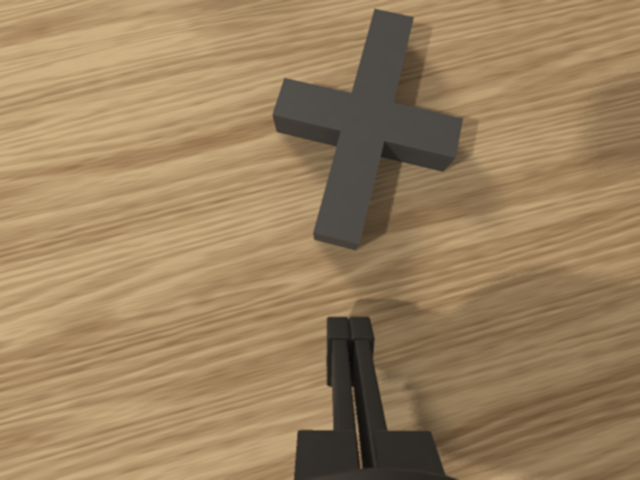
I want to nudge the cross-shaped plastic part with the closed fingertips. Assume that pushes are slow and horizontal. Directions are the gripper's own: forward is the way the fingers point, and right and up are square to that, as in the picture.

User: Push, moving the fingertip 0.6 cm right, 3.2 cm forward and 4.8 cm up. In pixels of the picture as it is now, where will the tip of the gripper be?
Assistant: [357, 217]

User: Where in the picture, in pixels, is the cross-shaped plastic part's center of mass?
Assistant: [365, 125]

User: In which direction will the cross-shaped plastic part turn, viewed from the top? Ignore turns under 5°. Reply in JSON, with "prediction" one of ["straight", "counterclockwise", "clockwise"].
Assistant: {"prediction": "straight"}
